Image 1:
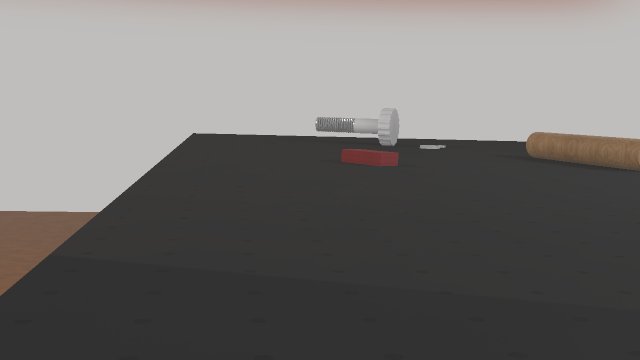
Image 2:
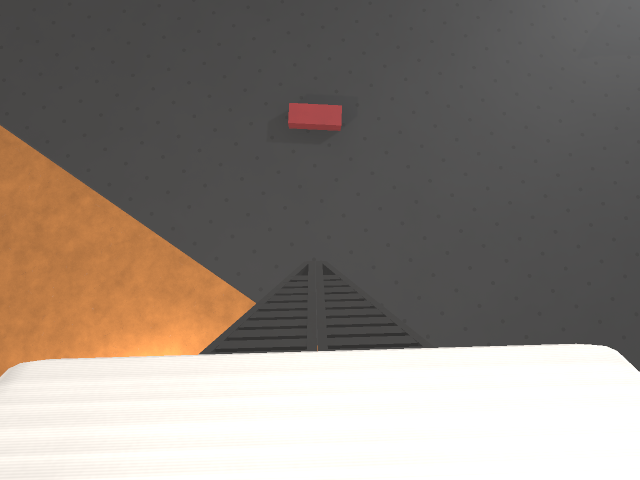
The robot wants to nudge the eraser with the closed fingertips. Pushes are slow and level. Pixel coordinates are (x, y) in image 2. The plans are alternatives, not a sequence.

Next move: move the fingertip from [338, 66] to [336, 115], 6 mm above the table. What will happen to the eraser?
It slides, and turns clockwise by about 40° (seen from above).

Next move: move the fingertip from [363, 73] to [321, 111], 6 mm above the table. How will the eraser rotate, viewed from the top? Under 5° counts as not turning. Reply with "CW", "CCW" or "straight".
CW
